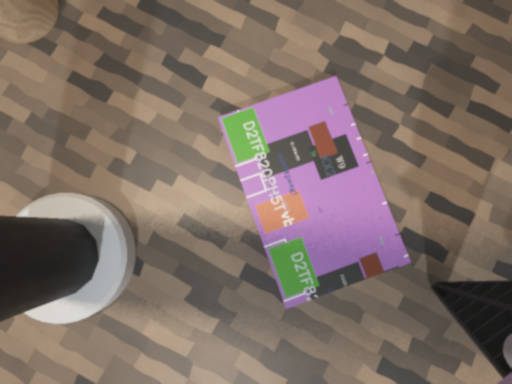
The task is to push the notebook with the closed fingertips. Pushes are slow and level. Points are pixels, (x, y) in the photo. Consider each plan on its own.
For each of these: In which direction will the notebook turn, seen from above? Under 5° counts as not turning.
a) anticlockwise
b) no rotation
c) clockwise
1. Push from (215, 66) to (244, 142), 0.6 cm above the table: a
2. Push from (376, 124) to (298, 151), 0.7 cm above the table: a
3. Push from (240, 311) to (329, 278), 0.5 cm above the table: a
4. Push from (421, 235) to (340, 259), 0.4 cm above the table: c
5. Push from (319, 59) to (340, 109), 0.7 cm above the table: c
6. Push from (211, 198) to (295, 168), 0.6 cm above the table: c
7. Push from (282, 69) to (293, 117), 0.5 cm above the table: b
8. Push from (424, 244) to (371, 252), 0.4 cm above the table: c
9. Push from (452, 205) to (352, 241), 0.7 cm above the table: c
